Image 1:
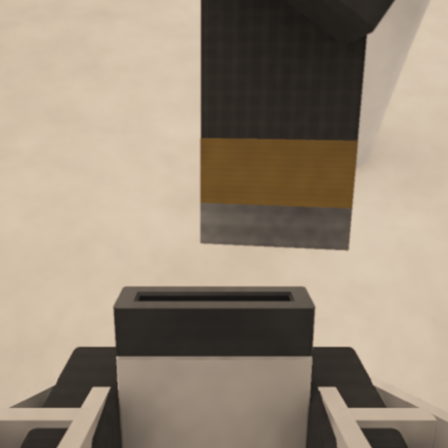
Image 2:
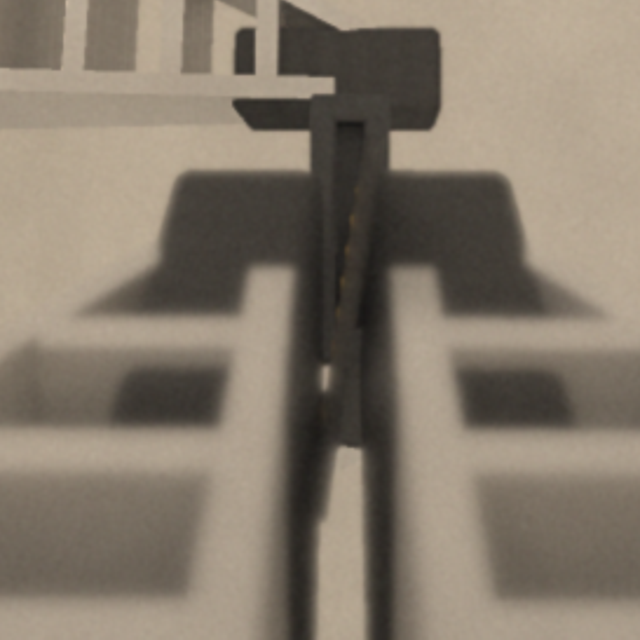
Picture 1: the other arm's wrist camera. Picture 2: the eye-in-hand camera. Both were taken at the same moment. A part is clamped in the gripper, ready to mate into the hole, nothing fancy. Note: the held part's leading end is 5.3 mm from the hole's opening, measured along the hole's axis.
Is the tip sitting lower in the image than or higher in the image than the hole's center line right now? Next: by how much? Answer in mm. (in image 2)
5.7 mm lower
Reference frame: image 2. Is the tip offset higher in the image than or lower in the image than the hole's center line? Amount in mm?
5.7 mm lower
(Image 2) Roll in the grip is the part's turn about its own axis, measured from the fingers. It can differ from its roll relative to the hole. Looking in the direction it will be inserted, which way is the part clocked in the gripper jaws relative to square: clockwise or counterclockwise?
Clockwise
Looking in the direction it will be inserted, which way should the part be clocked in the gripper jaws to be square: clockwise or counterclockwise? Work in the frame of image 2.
Counterclockwise
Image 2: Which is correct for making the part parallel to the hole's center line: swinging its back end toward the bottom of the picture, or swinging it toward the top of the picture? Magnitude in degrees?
0 deg
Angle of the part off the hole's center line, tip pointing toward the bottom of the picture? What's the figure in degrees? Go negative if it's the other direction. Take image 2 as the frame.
0
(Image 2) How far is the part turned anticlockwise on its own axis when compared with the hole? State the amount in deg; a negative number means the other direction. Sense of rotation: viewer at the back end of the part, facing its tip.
-9
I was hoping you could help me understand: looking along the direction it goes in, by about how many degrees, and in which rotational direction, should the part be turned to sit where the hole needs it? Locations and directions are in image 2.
9° counterclockwise
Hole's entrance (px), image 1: (214, 296)
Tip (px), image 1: (273, 245)
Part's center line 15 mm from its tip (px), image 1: (280, 80)
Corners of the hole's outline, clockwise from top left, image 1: (139, 292), (288, 292), (291, 300), (136, 300)
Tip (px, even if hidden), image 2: (348, 303)
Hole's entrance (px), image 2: (349, 222)
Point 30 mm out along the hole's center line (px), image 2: (353, 189)
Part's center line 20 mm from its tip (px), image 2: (347, 309)
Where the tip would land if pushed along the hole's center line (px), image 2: (348, 302)
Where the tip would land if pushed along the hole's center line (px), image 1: (271, 296)
